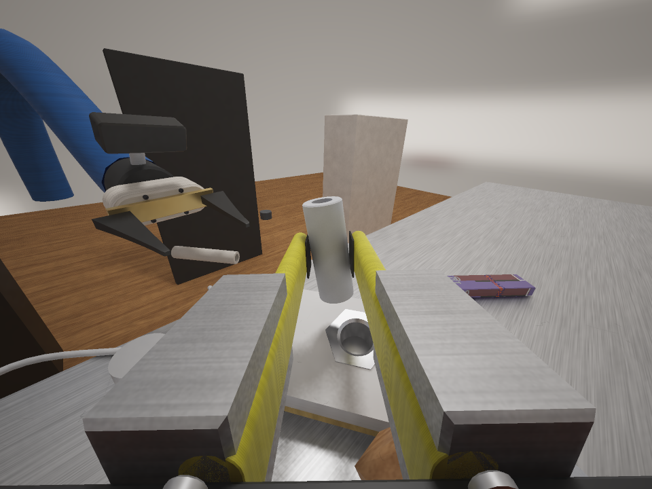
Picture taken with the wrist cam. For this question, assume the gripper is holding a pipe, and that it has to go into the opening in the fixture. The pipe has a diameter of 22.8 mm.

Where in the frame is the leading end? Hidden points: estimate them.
(336, 293)
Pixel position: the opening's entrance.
(356, 336)
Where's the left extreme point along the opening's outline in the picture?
(340, 334)
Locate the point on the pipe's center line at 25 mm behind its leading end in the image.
(331, 259)
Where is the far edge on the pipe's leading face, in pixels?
(338, 283)
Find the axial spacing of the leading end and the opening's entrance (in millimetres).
27.5
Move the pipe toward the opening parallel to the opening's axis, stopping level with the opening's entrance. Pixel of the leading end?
(336, 315)
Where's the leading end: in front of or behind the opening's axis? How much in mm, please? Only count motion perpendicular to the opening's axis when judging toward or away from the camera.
14.6 mm behind
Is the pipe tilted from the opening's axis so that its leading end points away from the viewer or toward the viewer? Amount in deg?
20 degrees toward
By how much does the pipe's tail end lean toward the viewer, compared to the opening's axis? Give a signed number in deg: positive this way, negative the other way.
-20
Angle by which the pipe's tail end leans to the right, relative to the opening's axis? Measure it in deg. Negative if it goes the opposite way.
-9
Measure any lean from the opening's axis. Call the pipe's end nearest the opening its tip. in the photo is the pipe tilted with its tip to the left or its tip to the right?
right
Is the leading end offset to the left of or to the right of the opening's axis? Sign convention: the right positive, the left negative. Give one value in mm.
-15.2
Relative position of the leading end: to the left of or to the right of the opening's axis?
left
